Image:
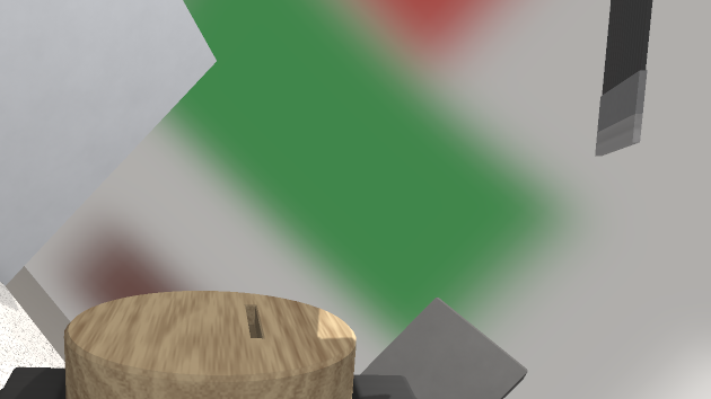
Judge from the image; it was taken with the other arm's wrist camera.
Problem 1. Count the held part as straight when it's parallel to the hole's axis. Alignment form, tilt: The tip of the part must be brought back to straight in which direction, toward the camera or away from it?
The tip must be brought back 8° away from the camera.

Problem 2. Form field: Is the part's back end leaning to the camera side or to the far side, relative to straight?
The back end leans 8° to the far side.

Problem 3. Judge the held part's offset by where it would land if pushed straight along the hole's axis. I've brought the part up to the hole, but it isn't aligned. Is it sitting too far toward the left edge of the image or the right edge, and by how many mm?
The right edge, 55 mm
